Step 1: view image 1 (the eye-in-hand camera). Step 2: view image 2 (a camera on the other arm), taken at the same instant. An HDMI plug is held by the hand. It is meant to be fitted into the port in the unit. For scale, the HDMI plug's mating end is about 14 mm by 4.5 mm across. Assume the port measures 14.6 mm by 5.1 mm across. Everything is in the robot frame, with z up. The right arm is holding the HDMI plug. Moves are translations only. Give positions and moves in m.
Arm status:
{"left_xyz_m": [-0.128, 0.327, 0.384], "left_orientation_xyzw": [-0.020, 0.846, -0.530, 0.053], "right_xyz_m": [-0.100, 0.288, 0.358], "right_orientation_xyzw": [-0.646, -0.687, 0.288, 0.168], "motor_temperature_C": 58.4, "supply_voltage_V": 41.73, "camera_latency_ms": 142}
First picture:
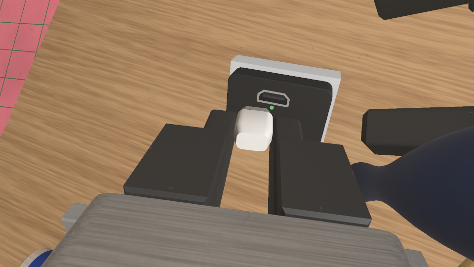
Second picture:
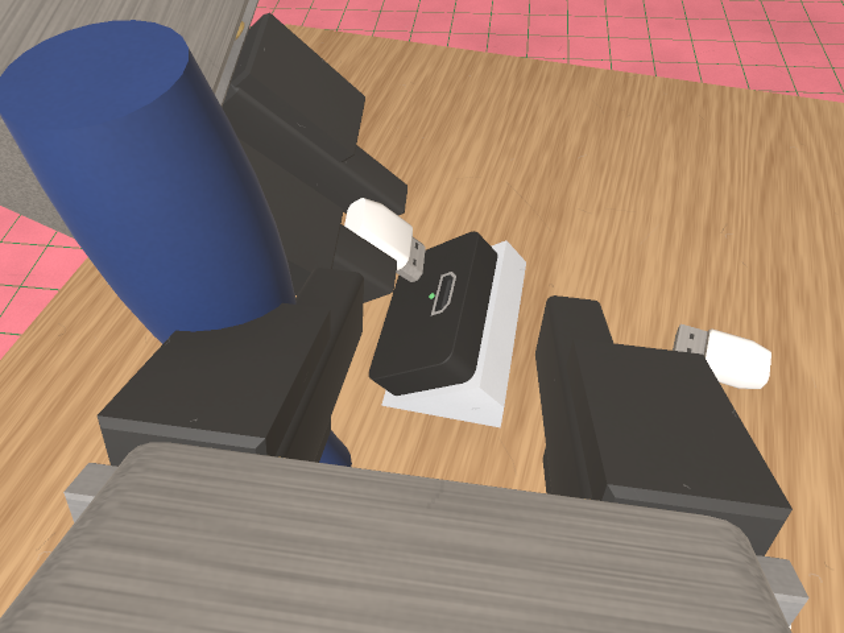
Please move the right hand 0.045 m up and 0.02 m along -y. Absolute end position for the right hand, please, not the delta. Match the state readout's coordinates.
[-0.100, 0.268, 0.403]
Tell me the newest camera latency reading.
142 ms
